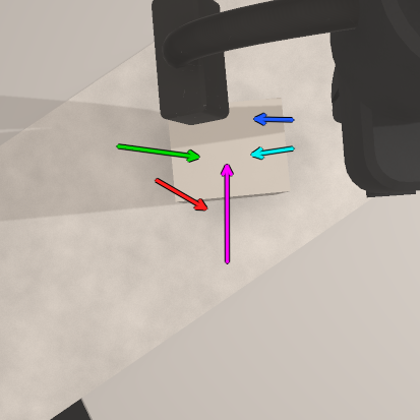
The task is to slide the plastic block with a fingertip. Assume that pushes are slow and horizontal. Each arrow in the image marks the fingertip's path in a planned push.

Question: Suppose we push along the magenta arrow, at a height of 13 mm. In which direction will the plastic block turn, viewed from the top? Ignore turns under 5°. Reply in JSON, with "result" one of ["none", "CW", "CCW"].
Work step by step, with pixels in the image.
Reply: The push goes from (227, 261) to (226, 166).
In the image, it goes mostly up.
The center of mass is at (227, 156). Projected to the push's height, it's at (226, 160).
The push's line passes through the center of mass.
Pushing up, through the center of mass, slides it with almost no turn.
Answer: {"result": "none"}
